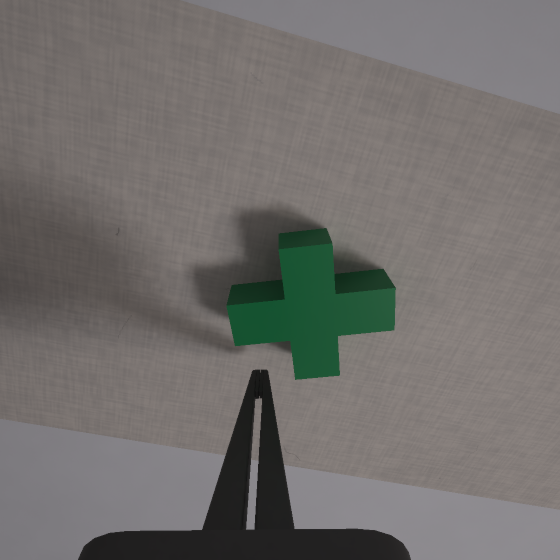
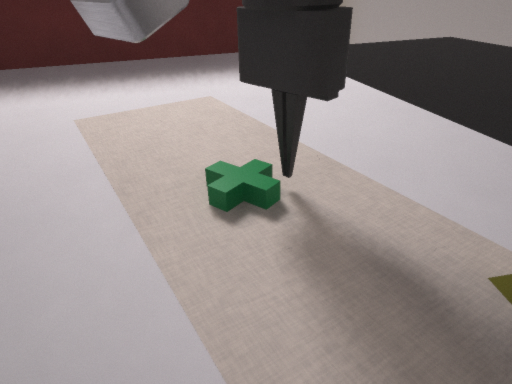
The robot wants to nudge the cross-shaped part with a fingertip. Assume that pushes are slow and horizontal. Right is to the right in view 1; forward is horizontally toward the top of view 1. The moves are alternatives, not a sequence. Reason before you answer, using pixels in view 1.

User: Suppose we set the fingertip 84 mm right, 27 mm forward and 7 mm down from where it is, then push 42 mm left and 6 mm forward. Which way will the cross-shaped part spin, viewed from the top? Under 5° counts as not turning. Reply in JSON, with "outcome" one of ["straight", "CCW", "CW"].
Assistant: Center of mass: (310, 306)
Path: (433, 319) to (348, 308)
Looking along the push, its line passes 1 mm left of the center of mass.
That leaves almost no lever to turn it.
Answer: {"outcome": "straight"}

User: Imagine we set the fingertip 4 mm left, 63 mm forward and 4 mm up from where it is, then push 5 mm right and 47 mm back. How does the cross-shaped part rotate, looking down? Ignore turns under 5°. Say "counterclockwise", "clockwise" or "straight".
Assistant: Center of mass: (310, 306)
Path: (247, 259) to (263, 350)
Looking along the push, its line passes 24 mm right of the center of mass.
Pushing on the right turns it counterclockwise.
Answer: counterclockwise

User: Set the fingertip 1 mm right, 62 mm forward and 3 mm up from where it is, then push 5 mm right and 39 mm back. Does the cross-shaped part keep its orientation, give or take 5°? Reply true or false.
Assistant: Center of mass: (310, 306)
Path: (258, 261) to (270, 338)
Looking along the push, its line passes 20 mm right of the center of mass.
Pushing on the right turns it counterclockwise.
Answer: false

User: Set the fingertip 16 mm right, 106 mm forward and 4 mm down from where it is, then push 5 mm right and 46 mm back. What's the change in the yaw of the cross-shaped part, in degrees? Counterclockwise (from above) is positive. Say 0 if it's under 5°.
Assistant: Center of mass: (310, 306)
Path: (296, 145) to (306, 258)
The line of the push goes through the center of mass.
That leaves almost no lever to turn it.
Answer: 0

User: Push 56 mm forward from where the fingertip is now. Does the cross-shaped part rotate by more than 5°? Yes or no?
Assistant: Center of mass: (310, 306)
Path: (260, 372) to (256, 271)
Looking along the push, its line passes 24 mm left of the center of mass.
Pushing on the left turns it clockwise.
Answer: Yes

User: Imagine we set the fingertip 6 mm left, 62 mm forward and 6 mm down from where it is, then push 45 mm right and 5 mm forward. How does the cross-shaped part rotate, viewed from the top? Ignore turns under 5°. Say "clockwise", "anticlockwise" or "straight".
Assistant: Center of mass: (310, 306)
Path: (242, 251) to (347, 239)
Looking along the push, its line passes 29 mm left of the center of mass.
Pushing on the left turns it clockwise.
Answer: clockwise
